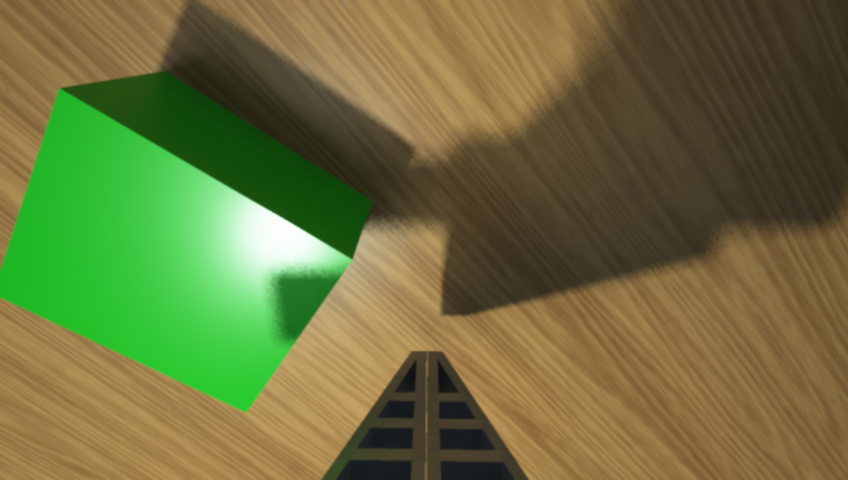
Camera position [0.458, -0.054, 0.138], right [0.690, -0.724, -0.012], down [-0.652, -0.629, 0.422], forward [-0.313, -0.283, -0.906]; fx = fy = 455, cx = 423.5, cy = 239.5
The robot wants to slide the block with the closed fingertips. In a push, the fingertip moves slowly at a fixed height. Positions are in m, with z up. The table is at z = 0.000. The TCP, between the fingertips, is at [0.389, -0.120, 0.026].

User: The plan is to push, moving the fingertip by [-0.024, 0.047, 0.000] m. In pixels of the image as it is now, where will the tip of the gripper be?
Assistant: [257, 328]

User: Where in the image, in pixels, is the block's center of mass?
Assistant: [205, 241]

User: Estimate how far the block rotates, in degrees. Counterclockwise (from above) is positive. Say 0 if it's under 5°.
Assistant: -16

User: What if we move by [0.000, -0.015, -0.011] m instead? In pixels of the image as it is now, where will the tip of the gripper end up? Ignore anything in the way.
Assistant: [459, 371]
